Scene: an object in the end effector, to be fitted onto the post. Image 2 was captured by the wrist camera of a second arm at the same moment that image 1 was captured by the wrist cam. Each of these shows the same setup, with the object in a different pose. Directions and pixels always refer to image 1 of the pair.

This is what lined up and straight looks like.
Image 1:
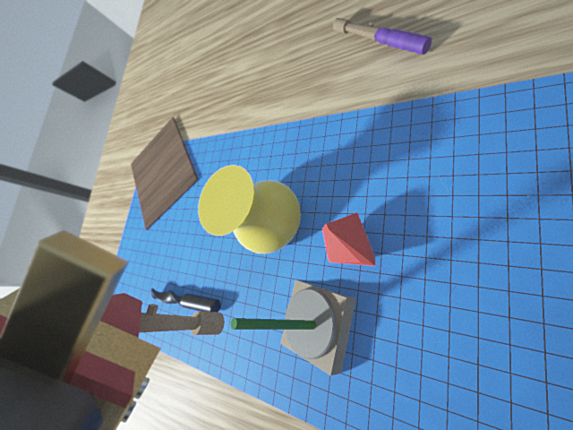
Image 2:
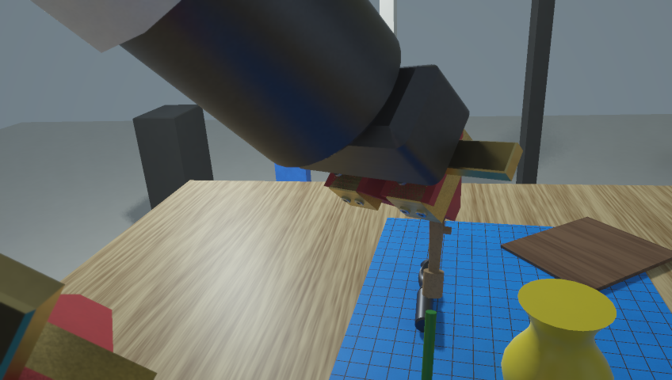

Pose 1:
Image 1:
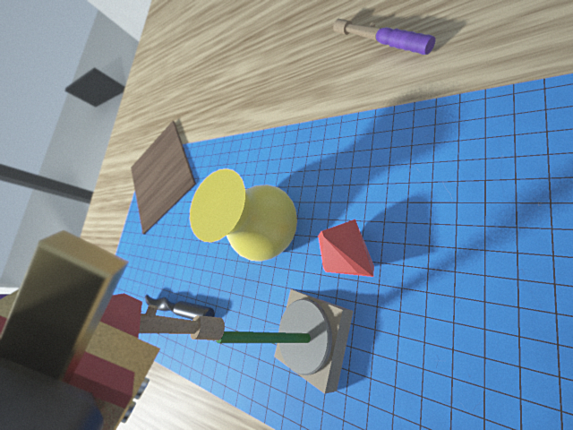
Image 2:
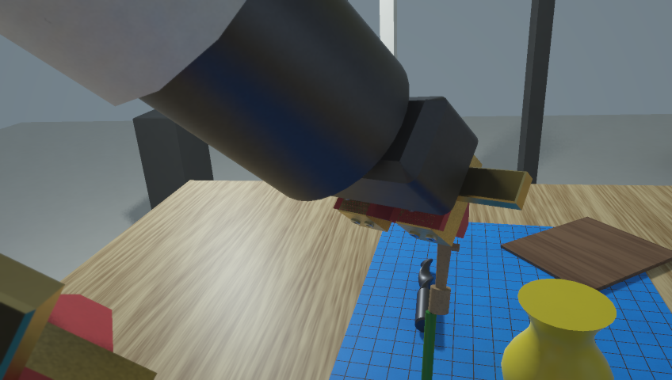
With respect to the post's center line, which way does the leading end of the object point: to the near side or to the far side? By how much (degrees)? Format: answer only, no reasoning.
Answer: 1° to the near side

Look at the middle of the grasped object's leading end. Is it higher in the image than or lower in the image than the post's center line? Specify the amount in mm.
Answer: 3.4 mm higher
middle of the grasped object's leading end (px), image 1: (219, 329)
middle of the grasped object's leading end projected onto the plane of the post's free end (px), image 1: (220, 329)

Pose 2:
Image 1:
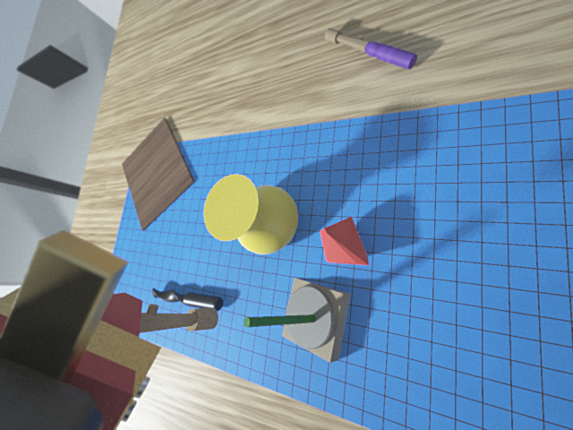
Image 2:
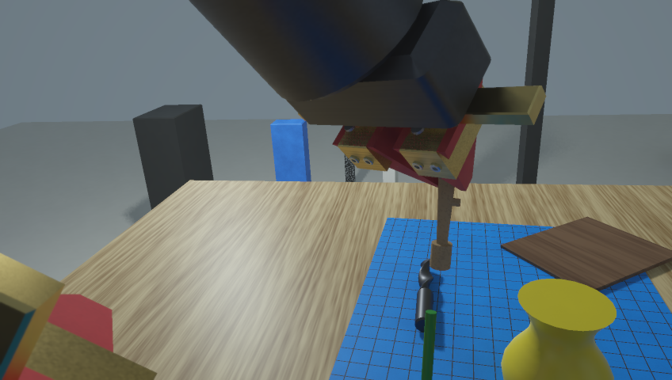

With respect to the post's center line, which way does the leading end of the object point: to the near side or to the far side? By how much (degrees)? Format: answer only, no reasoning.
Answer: 6° to the far side

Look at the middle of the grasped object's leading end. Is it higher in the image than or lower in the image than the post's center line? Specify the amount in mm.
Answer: 2.6 mm higher
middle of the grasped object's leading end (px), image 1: (212, 318)
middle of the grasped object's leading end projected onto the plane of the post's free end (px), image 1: (247, 317)
